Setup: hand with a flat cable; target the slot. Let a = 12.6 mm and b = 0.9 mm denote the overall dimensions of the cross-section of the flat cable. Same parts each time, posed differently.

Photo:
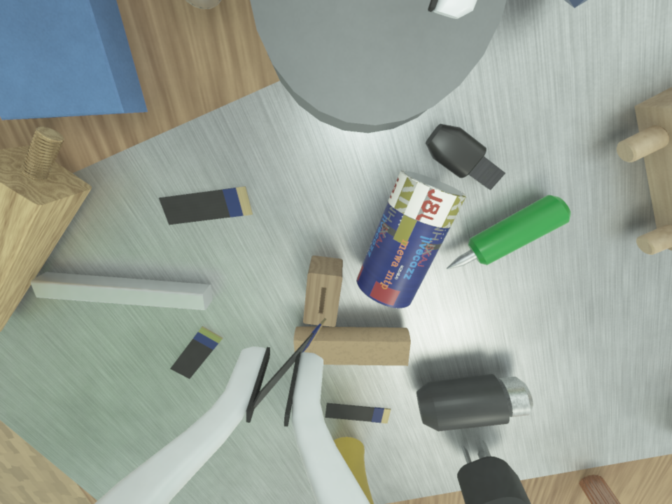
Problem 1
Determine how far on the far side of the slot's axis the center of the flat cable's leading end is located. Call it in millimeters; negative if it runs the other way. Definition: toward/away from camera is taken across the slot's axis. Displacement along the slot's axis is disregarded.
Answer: -0.5

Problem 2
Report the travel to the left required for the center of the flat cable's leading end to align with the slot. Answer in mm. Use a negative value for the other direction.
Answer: 0.1

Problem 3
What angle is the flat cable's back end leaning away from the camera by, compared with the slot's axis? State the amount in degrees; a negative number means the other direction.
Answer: -3

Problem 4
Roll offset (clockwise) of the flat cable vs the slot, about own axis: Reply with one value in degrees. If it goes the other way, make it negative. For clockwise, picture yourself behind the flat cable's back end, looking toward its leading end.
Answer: 19

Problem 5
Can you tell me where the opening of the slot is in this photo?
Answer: (322, 301)

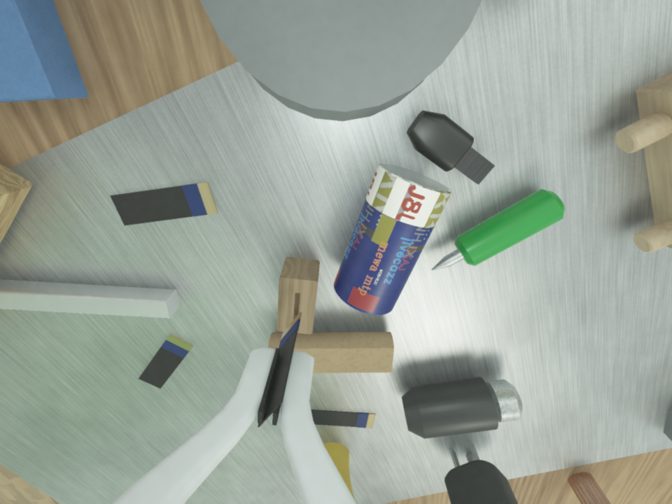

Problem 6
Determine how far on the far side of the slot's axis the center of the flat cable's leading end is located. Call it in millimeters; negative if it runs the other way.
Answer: 1.9

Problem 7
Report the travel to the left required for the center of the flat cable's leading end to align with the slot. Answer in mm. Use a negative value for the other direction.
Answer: -0.6

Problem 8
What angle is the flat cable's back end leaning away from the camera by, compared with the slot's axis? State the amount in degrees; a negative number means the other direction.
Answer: -1

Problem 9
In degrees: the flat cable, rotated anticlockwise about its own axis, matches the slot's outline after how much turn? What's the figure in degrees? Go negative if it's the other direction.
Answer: 29

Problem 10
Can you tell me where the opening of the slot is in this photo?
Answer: (296, 307)

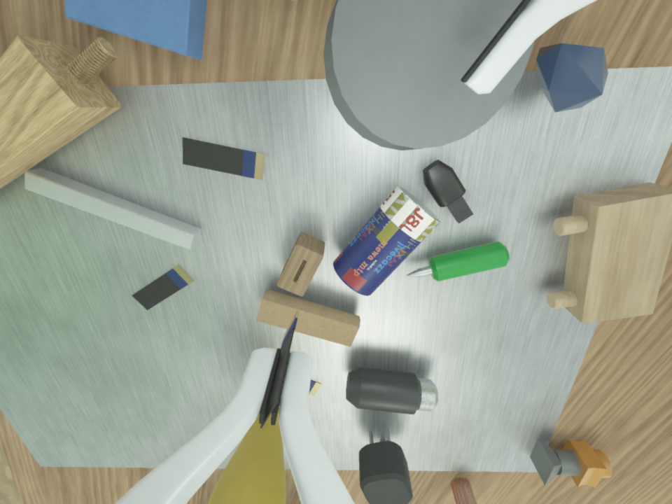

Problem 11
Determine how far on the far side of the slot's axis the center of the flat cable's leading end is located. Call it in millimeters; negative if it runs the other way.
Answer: -1.1

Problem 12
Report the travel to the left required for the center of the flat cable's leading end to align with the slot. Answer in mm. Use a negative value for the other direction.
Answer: 2.4

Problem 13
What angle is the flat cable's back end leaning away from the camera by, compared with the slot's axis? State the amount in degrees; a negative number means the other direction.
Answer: 0

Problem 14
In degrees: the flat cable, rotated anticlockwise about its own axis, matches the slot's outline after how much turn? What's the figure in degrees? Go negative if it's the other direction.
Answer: 0

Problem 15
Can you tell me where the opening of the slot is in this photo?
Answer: (299, 271)

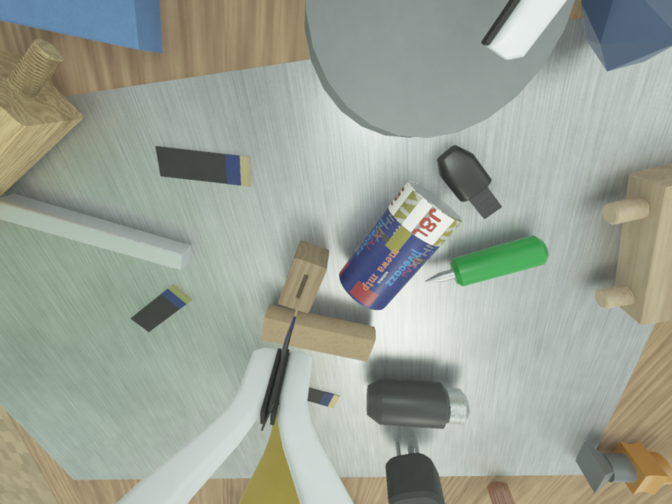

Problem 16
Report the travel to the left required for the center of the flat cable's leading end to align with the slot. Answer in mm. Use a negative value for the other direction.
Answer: -0.3

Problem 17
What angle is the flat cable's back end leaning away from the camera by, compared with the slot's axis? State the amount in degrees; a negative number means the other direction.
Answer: 0

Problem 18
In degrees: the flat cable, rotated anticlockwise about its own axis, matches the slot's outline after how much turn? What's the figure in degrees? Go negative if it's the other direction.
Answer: 0

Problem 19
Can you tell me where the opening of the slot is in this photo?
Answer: (301, 287)

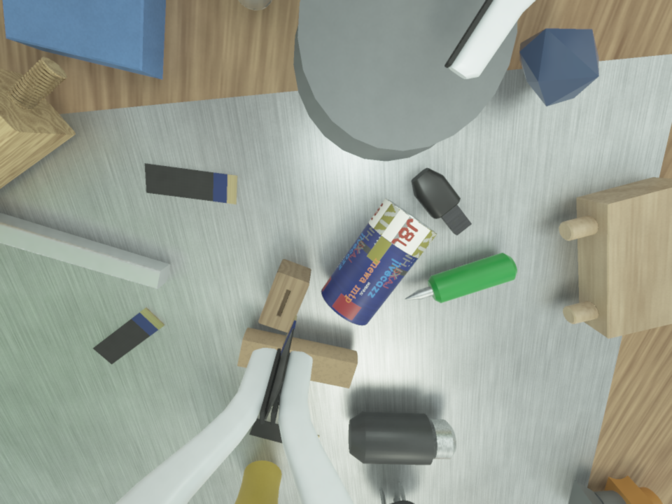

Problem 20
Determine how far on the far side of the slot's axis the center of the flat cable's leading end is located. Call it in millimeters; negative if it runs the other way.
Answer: 0.2

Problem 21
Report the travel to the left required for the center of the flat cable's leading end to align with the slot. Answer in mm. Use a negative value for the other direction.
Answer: 5.3

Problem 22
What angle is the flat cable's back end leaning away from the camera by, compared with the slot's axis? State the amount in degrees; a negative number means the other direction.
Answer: -4

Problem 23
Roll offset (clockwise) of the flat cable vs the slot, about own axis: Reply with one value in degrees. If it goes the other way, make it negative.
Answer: 1

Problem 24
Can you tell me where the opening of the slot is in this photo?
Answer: (283, 303)

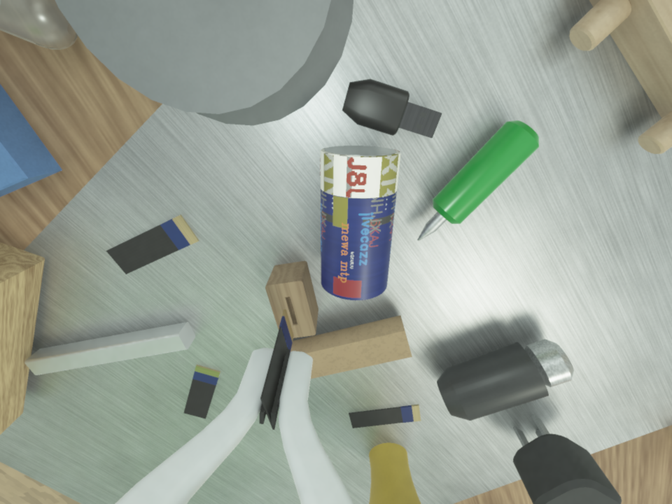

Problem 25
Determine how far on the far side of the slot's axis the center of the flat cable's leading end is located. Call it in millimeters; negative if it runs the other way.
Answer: 0.4

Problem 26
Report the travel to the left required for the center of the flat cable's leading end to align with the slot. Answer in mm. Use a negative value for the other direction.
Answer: 0.1

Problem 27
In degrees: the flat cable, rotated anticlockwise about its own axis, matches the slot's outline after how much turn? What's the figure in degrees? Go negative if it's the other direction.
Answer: 0

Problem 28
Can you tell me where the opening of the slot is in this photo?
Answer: (291, 311)
